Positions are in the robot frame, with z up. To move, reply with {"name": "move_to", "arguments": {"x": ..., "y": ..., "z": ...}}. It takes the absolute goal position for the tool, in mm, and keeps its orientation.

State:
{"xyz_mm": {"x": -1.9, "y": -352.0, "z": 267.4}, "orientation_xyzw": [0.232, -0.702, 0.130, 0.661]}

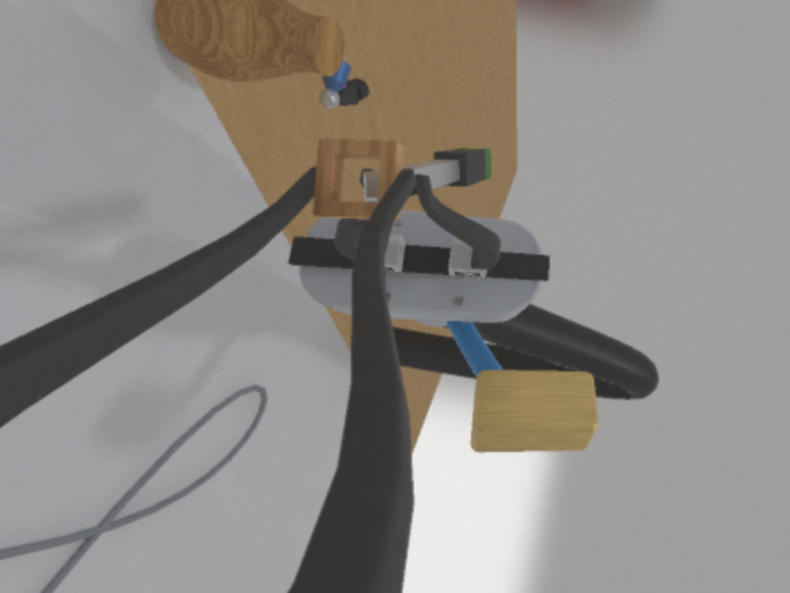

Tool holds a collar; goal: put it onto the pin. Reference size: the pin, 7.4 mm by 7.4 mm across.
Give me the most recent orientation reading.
[0.232, -0.702, 0.130, 0.661]
